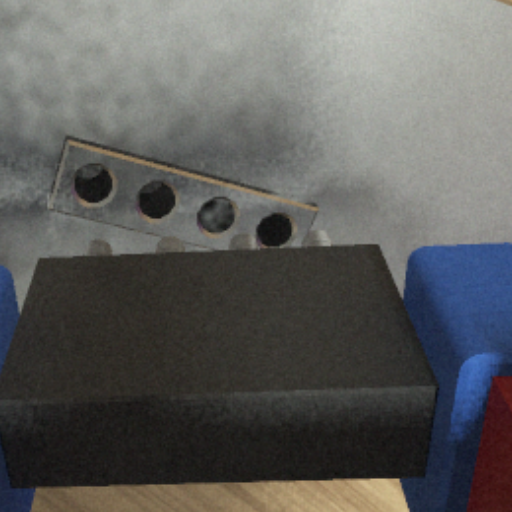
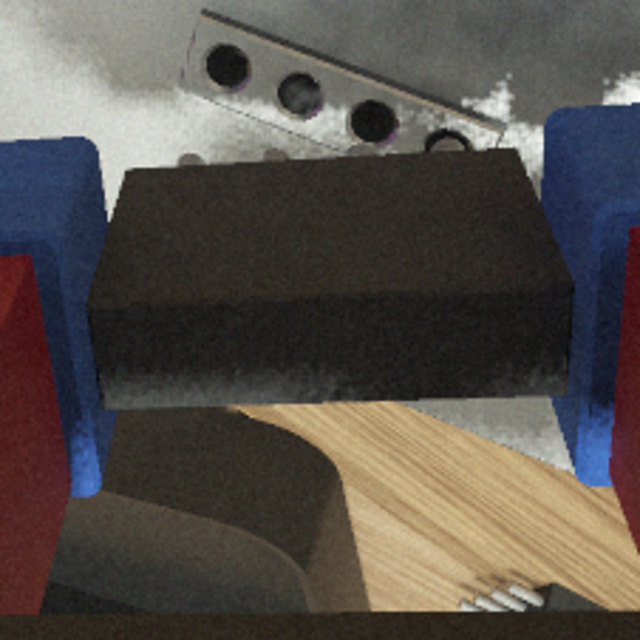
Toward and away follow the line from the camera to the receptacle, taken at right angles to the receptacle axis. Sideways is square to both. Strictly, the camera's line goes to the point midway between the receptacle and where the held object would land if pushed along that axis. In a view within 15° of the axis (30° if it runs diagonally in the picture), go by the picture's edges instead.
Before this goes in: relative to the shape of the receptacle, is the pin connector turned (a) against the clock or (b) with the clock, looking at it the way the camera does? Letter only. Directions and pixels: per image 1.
a
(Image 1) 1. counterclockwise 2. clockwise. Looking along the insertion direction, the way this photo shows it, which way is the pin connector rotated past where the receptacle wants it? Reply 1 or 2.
1
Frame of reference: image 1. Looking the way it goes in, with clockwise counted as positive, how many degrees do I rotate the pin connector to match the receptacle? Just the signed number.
+22
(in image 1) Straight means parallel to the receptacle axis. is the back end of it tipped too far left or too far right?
left
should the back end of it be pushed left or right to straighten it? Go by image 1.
right
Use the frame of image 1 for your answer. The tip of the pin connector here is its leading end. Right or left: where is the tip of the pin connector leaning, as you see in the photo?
right
